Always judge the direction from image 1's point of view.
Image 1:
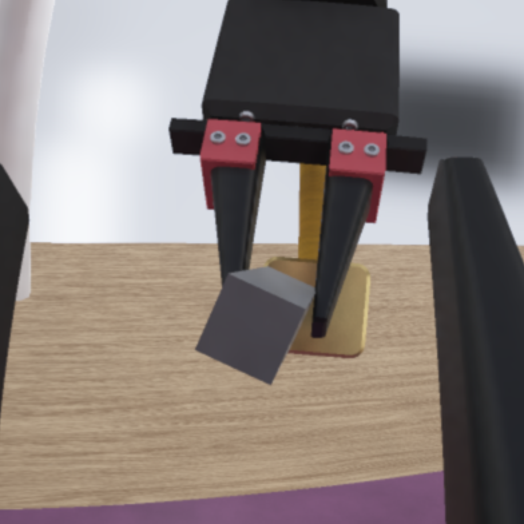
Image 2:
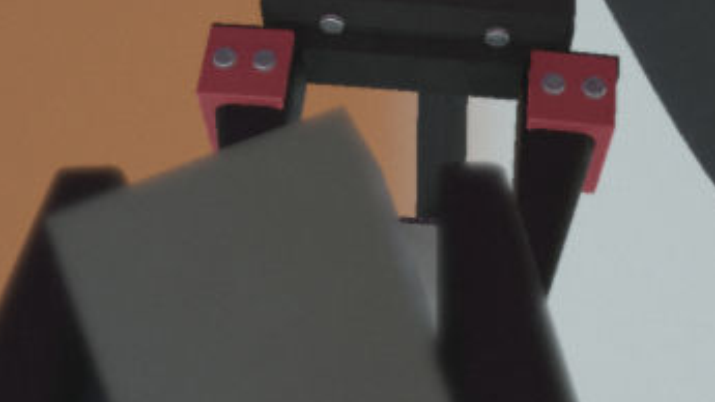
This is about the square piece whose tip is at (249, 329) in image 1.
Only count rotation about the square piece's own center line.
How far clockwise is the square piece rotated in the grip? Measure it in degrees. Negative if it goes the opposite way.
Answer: 19
